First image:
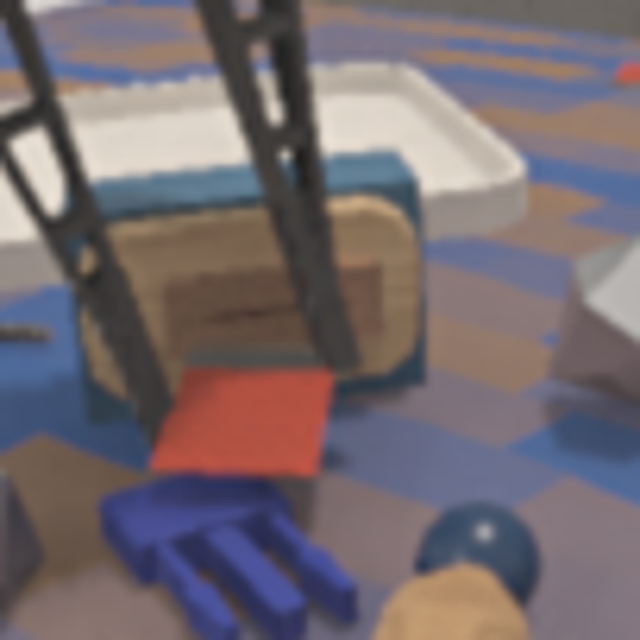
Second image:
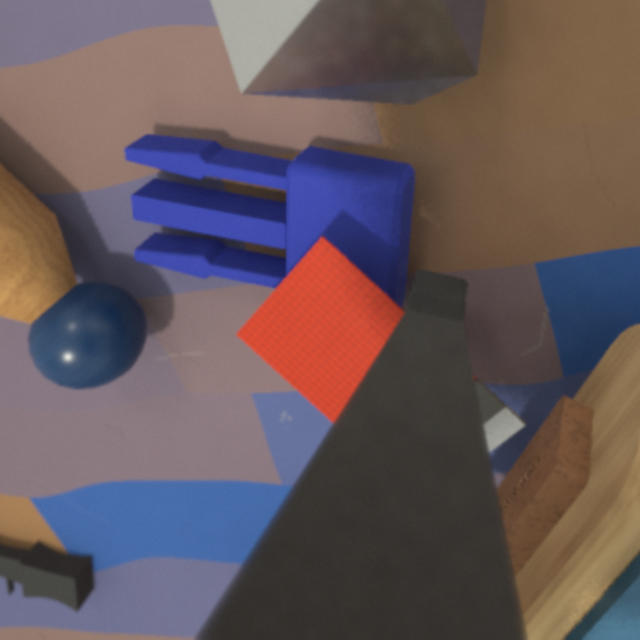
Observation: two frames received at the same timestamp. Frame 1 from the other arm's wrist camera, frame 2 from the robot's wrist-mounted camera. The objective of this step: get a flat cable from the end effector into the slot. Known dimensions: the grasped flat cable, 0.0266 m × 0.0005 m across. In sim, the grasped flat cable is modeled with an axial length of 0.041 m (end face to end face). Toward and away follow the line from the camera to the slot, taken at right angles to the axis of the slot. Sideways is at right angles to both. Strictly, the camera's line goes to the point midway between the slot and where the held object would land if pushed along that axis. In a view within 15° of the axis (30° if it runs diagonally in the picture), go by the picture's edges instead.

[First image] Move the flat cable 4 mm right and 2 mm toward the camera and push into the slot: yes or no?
No. Tilt the flat cable's rear end 16° right and 4° toward the camera, pivoting on its leading end. Then make that move, and push it straight in.

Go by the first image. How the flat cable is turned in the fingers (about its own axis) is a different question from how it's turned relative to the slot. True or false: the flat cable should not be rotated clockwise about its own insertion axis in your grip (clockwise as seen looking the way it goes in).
True
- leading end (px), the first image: [265, 342]
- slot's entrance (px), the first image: [275, 312]
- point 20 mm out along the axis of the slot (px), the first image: [289, 352]
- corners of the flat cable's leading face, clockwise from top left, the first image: [196, 339], [334, 342], [335, 345], [197, 342]
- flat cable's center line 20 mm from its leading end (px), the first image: [250, 400]
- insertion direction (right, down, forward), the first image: [-0.10, -0.43, 0.90]
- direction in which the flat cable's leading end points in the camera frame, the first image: [0.14, -0.55, 0.82]
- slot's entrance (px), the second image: [500, 511]
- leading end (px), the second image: [471, 465]
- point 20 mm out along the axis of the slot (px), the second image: [385, 455]
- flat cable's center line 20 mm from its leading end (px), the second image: [377, 379]
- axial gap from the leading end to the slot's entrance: 7 mm
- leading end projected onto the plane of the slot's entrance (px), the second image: [511, 484]
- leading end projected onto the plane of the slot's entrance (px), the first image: [261, 328]

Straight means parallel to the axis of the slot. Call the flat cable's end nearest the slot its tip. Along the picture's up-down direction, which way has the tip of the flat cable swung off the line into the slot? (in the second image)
Downward

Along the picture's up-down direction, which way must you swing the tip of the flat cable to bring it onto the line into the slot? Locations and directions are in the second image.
Upward
